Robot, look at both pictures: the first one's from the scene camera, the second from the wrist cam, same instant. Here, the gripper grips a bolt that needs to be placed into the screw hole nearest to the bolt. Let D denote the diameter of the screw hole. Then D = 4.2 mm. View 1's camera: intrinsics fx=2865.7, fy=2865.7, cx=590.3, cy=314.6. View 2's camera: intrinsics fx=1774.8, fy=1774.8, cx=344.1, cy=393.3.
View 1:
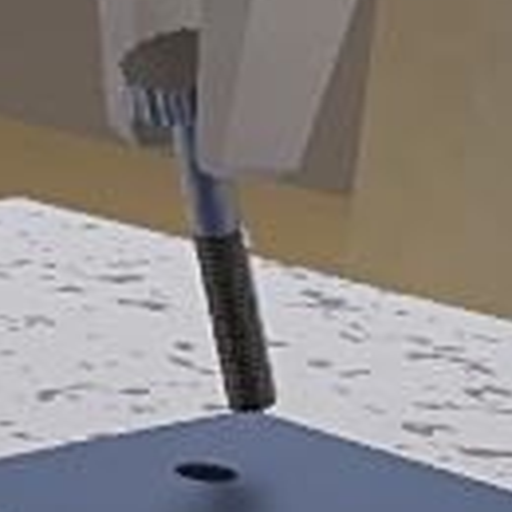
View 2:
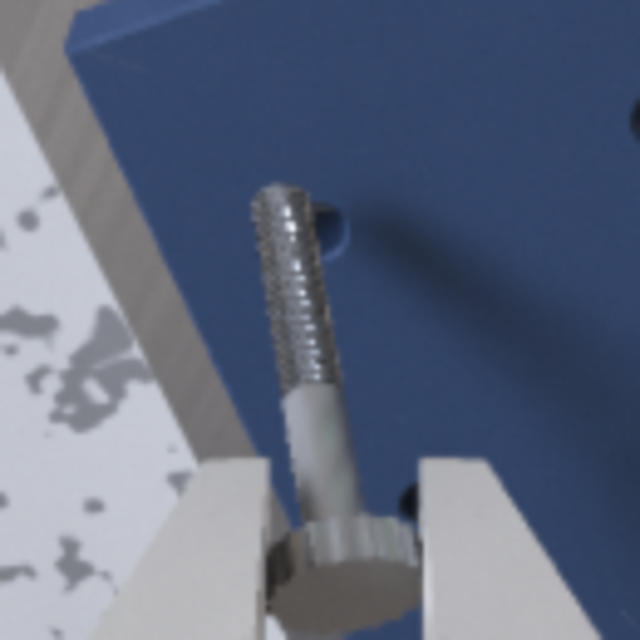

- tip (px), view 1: (253, 400)
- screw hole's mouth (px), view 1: (206, 472)
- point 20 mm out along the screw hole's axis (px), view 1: (236, 212)
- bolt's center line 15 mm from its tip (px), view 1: (219, 233)
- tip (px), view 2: (280, 202)
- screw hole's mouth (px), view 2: (315, 231)
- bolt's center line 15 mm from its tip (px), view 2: (312, 388)
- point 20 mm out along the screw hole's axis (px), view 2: (311, 386)
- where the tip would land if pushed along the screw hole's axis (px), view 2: (282, 170)
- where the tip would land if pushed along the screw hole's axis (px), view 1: (245, 460)
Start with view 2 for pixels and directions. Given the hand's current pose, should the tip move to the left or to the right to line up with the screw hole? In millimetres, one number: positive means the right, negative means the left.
2.5
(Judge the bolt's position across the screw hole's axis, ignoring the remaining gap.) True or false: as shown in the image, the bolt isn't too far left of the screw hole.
False
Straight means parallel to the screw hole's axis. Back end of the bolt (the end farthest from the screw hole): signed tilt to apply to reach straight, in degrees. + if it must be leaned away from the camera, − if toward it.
-23°
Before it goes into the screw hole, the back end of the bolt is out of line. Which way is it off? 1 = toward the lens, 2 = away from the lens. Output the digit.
2
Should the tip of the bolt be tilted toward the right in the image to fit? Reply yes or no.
yes
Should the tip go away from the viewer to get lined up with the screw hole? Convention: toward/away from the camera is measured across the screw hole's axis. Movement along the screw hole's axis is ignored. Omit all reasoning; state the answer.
yes
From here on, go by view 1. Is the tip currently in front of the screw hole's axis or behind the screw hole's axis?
behind
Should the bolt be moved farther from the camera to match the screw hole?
No
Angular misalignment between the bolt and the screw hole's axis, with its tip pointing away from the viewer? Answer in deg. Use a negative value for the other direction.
21
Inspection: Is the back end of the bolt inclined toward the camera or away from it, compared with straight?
The back end is inclined 21° toward the camera.
